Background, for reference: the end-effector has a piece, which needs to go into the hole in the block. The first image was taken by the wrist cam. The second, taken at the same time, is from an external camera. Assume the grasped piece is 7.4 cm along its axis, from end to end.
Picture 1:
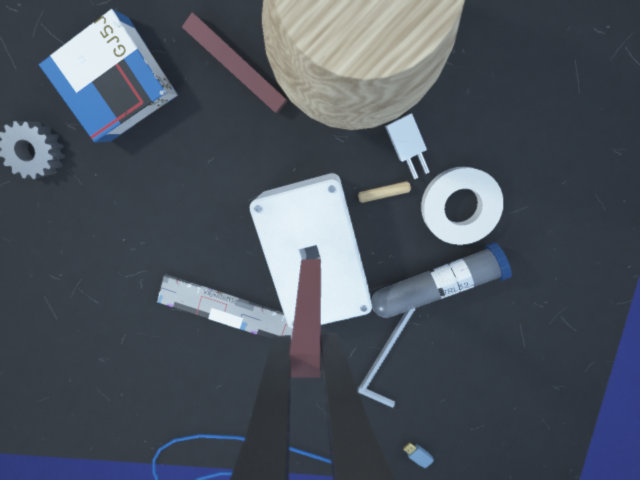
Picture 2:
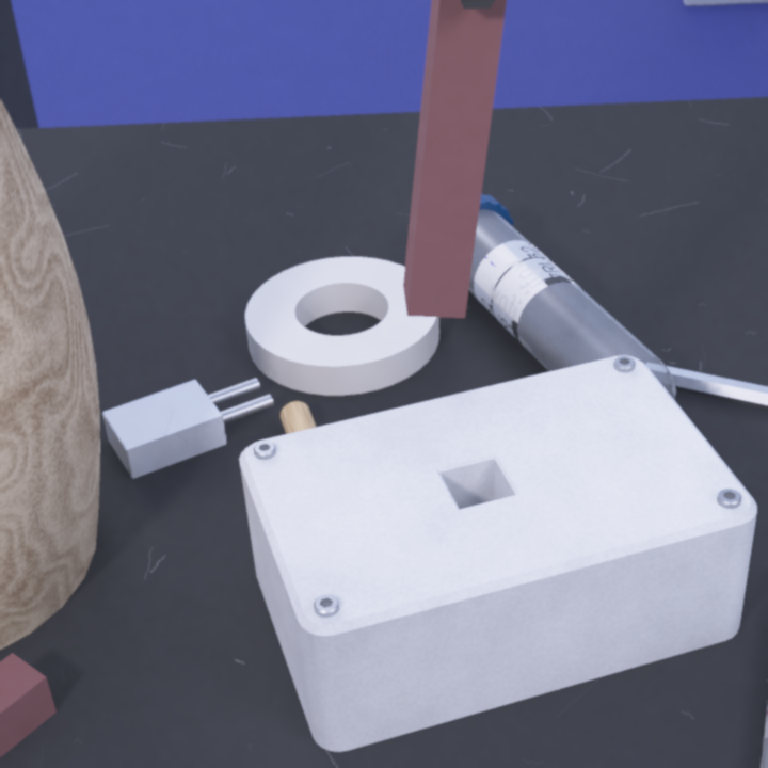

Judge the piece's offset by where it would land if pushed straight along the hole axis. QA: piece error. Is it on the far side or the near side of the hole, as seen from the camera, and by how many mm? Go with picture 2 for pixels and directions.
Far side, 2.7 mm
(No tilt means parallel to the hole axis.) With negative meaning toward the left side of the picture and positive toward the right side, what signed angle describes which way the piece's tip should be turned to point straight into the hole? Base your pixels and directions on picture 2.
+7°
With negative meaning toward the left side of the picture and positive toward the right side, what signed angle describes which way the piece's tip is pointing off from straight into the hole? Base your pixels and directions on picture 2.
-7°
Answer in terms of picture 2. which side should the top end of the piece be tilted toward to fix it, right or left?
left
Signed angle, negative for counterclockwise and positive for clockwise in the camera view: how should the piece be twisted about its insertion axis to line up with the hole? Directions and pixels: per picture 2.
-14°
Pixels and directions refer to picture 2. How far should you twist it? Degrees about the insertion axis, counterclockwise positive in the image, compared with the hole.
+14
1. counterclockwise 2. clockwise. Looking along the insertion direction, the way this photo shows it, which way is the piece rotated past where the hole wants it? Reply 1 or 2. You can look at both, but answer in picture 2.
2
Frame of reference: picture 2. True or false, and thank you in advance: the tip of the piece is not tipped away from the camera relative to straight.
True
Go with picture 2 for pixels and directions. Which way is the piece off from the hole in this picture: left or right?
left
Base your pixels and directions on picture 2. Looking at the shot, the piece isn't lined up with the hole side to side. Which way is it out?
Left
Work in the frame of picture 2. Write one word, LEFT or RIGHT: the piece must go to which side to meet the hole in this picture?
RIGHT
